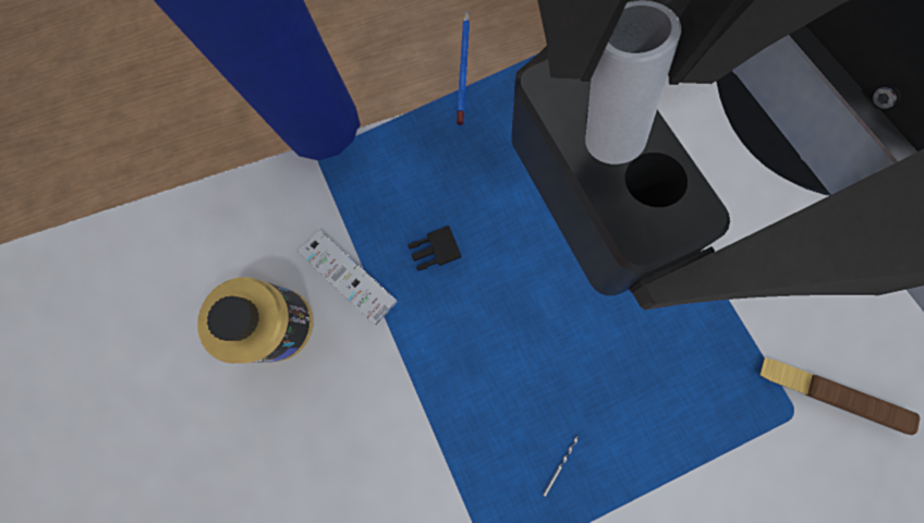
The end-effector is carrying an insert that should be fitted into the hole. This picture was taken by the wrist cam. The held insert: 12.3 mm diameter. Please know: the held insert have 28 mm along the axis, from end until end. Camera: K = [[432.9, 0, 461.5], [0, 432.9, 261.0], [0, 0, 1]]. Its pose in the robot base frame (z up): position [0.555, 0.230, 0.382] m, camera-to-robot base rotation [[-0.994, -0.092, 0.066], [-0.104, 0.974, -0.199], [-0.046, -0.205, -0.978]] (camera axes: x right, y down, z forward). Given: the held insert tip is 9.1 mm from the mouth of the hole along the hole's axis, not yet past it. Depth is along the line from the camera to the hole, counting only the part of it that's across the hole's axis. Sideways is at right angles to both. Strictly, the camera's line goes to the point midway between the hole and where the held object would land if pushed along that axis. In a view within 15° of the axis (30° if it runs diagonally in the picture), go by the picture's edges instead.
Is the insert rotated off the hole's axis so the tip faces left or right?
Right
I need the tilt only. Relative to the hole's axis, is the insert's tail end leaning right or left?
Left
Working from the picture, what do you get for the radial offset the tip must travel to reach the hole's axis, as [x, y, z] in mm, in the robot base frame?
[-11.3, 4.0, 0.7]
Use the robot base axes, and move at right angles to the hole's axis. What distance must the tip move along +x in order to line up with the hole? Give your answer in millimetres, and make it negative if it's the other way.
-11.3
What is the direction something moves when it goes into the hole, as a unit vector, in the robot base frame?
[-0.04, 0.07, -1.00]
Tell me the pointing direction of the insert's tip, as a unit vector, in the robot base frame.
[-0.17, 0.13, -0.98]
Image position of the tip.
(615, 138)
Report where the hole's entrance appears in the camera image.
(656, 179)
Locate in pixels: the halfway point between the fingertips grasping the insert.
(627, 61)
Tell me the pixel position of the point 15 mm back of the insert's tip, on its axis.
(625, 88)
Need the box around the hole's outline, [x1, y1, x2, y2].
[625, 152, 687, 207]
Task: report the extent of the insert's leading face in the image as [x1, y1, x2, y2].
[585, 114, 646, 163]
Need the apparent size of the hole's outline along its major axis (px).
63
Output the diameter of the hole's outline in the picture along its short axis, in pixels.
54
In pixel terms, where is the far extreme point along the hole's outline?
(670, 156)
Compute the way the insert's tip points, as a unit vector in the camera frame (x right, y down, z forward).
[0.20, 0.35, 0.92]
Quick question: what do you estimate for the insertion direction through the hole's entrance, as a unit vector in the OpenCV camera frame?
[0.07, 0.27, 0.96]
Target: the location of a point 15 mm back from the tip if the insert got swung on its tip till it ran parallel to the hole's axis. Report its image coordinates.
(638, 92)
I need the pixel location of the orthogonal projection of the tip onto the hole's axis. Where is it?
(671, 159)
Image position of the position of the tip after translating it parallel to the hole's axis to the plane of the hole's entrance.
(605, 160)
